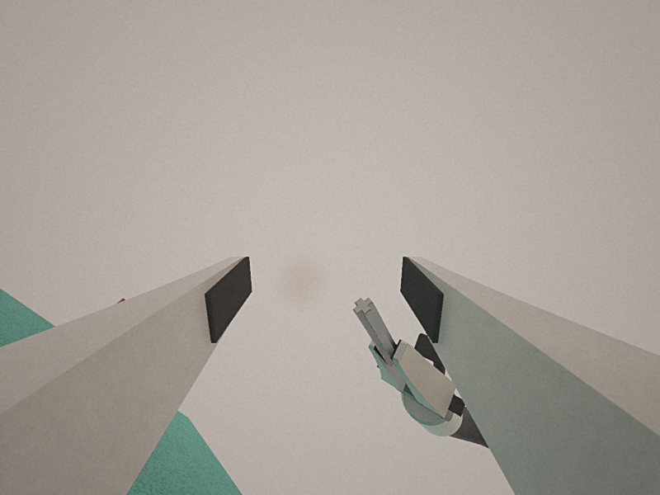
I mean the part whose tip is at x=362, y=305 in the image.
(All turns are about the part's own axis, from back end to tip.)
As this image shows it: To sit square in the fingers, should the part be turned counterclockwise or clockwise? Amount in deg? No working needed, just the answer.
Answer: 22° counterclockwise
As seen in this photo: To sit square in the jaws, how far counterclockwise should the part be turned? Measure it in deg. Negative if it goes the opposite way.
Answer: 22
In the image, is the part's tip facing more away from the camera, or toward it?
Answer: Toward
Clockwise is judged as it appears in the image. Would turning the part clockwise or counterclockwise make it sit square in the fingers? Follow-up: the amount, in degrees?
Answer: 22° counterclockwise
